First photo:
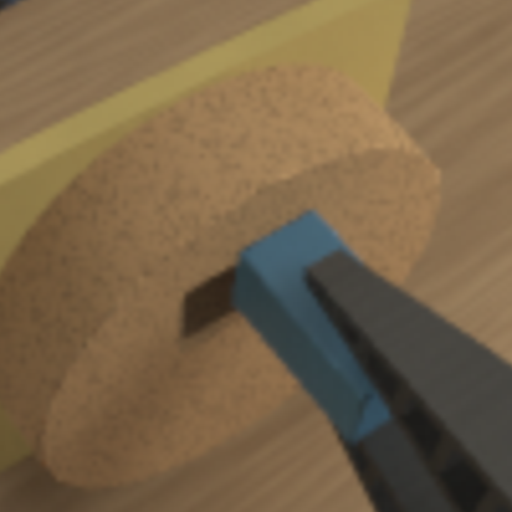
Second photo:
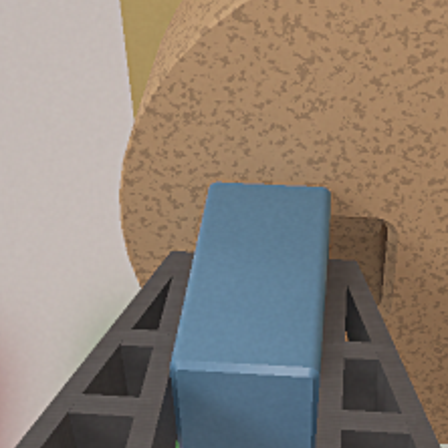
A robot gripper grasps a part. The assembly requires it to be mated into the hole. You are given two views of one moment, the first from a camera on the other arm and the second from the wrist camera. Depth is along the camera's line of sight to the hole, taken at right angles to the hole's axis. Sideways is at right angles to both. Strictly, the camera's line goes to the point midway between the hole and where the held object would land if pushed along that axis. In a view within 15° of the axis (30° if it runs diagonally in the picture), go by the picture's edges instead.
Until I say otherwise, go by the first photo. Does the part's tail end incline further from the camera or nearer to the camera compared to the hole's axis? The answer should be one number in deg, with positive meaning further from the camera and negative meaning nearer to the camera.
0
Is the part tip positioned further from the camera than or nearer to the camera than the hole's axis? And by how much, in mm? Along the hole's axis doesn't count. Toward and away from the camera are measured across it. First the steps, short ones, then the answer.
The first photo: tip at [270, 255], hole at [229, 297]
The second photo: tip at [270, 228], hole at [321, 270]
Let g be the gap along the axis, d the offset away from the first photo's camera, and s the offset to the right in the first photo
s ≈ 12.7 mm
In the first photo it looks -1.5 mm out along the axis: 0.92 g + 0.4 d - 0.01 s = -1.5
In the second photo it looks -9.3 mm across the axis (right is positive): 0.91 d - 0.42 s = -9.3
Solving: g = 0.4 mm, d = -4.4 mm
Answer: Nearer, 4.4 mm
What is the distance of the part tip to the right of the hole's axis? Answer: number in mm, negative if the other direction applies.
12.7
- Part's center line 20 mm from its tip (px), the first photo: [329, 322]
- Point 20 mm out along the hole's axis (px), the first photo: [284, 365]
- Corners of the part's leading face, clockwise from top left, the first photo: [238, 251], [310, 209], [300, 258], [232, 299]
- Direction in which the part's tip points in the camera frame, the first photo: [-0.59, -0.74, 0.34]
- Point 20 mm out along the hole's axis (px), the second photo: [315, 354]
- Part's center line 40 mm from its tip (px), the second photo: [246, 408]
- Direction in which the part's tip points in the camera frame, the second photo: [0.08, -0.64, 0.77]
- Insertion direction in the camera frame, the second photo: [0.08, -0.65, 0.76]
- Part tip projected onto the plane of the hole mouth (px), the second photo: [270, 226]
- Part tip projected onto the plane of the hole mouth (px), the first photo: [270, 254]
